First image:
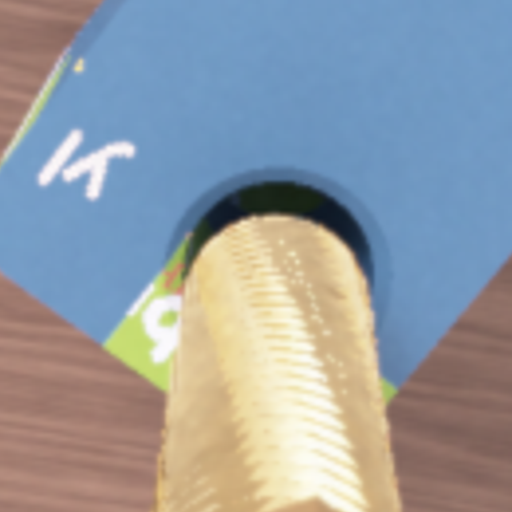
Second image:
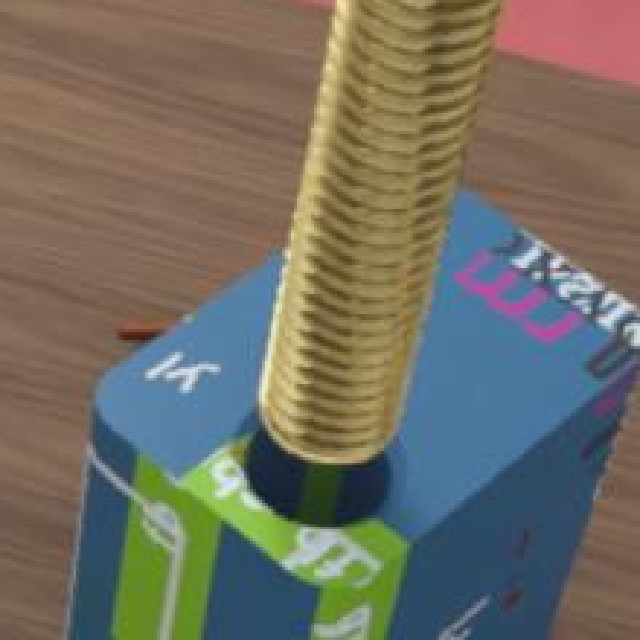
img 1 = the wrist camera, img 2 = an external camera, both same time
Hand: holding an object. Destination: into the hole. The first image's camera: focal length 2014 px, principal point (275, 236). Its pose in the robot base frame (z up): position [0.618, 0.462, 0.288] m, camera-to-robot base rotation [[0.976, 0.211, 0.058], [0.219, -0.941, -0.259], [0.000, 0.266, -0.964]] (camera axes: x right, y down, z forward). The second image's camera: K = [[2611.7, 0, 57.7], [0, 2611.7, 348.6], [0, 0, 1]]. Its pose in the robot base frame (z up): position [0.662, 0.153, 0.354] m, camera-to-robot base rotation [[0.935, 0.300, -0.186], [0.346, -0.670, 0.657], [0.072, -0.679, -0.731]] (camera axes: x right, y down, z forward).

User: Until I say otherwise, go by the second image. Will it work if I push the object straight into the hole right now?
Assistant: Yes. It's lined up and straight, so slide it straight in.
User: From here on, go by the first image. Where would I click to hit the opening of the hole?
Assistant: (278, 279)
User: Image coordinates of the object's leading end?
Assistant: (275, 301)
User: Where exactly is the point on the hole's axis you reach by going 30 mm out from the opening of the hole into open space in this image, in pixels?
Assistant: (278, 368)
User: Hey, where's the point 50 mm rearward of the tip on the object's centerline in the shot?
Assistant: (275, 481)
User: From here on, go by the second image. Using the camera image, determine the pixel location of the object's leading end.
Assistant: (327, 415)
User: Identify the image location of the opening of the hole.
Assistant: (319, 460)
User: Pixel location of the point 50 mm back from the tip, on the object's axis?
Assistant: (386, 153)
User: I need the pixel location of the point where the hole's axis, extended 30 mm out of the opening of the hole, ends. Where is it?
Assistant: (352, 315)
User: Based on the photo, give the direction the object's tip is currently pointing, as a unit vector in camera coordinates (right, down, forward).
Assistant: [-0.07, 0.68, 0.73]
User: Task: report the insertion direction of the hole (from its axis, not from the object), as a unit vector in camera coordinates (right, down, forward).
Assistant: [-0.07, 0.68, 0.73]
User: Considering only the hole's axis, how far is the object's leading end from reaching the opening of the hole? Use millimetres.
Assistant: 9.2 mm
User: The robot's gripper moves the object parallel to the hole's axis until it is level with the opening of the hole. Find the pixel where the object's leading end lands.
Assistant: (317, 458)
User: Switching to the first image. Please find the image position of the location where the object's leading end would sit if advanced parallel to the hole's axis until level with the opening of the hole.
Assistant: (275, 276)
